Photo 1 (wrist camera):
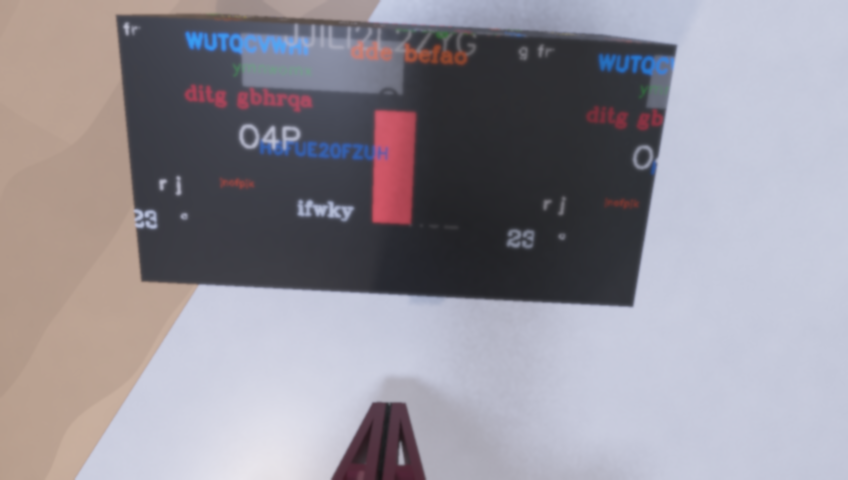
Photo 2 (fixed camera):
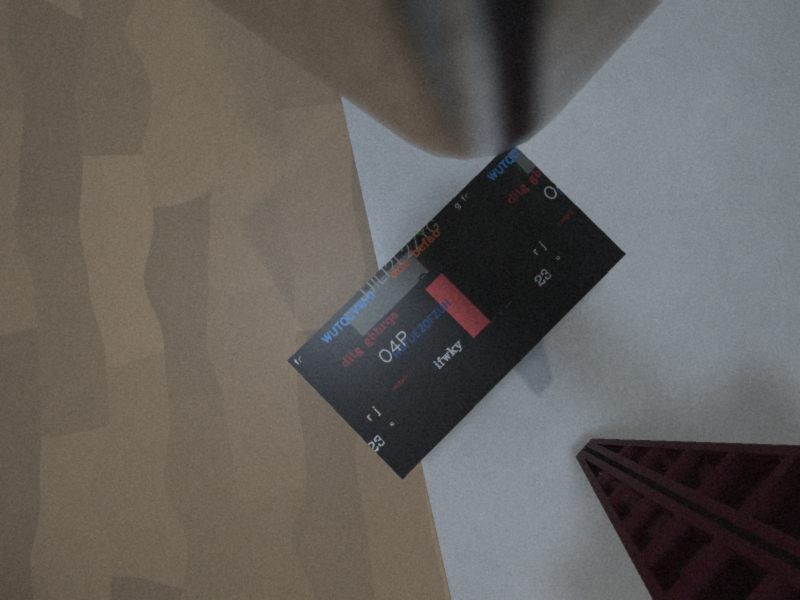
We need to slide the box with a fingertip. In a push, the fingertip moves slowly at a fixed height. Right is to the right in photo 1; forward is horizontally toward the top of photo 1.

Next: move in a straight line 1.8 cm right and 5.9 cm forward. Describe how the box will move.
It slides, and turns counterclockwise by about 15° (seen from above).

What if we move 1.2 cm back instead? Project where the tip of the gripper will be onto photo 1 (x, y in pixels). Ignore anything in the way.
(390, 448)

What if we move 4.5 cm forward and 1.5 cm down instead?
(389, 227)
